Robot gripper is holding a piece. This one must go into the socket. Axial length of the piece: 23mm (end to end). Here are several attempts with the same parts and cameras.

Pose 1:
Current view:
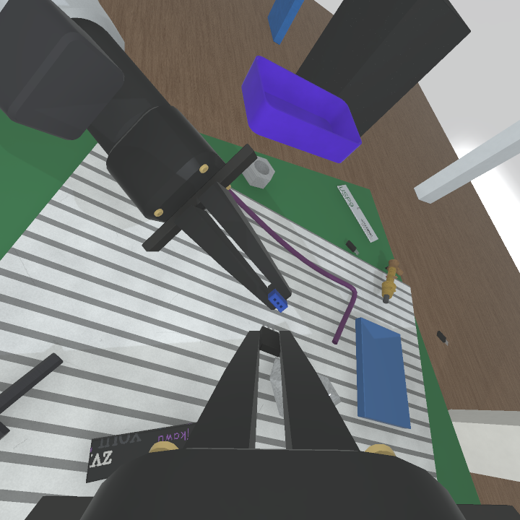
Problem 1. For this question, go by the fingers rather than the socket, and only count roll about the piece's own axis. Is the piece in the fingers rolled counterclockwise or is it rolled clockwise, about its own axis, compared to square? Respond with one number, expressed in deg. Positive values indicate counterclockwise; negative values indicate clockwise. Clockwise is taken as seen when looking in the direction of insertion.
-24.9
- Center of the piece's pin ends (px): (268, 324)

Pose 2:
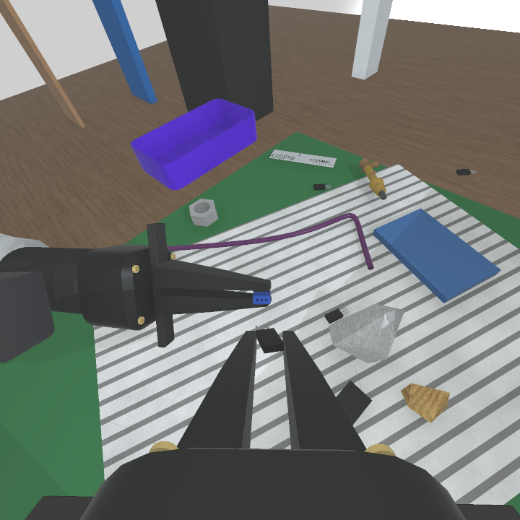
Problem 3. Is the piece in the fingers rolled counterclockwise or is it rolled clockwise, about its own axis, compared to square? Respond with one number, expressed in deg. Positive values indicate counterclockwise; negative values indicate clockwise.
-0.1
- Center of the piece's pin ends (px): (261, 325)

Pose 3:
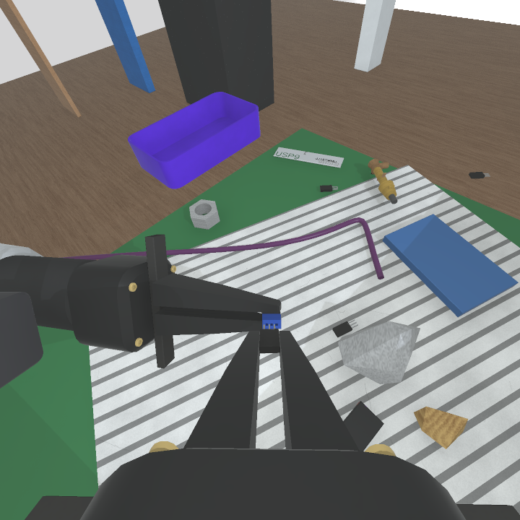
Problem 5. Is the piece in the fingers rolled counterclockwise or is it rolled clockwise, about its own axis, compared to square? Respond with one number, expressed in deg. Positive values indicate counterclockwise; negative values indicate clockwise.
+1.8
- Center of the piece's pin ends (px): (269, 325)

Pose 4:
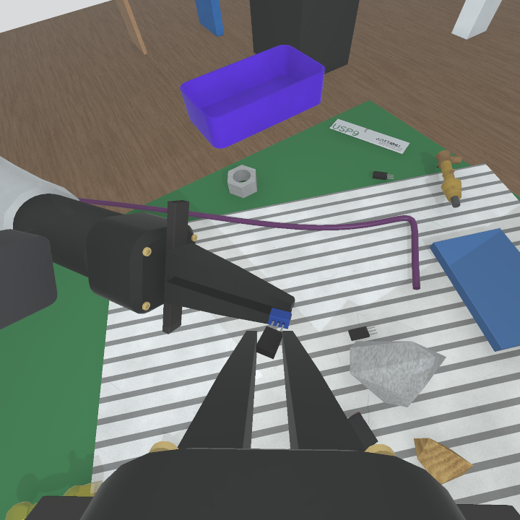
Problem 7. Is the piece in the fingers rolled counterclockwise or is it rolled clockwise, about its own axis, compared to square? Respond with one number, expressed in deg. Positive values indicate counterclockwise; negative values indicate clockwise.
-13.6
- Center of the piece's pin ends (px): (278, 323)

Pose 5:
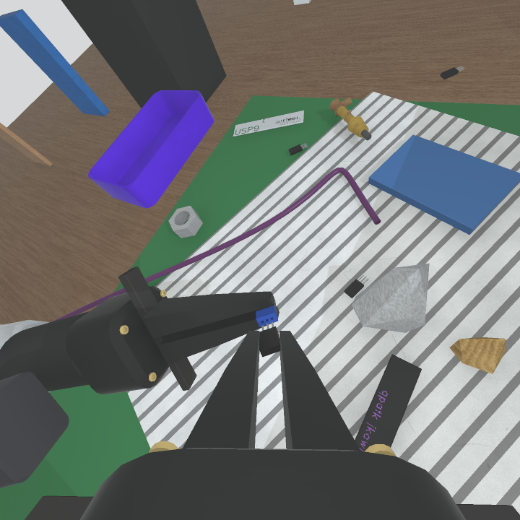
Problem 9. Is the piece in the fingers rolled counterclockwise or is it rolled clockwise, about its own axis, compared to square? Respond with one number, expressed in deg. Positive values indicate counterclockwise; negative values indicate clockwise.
+19.2
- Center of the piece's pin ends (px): (267, 324)

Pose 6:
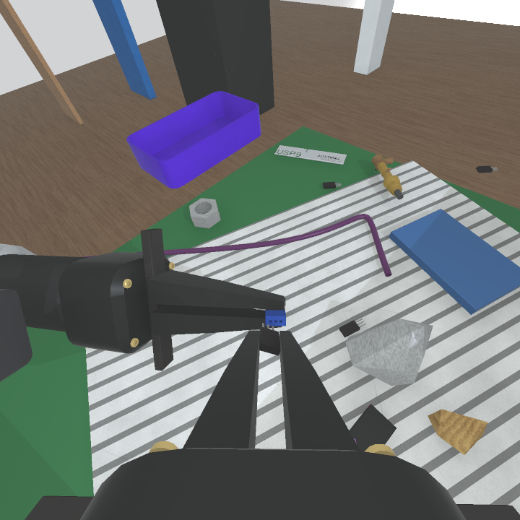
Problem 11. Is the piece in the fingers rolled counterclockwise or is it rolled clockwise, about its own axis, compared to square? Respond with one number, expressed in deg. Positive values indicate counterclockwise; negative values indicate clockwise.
-18.8
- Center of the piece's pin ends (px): (267, 325)
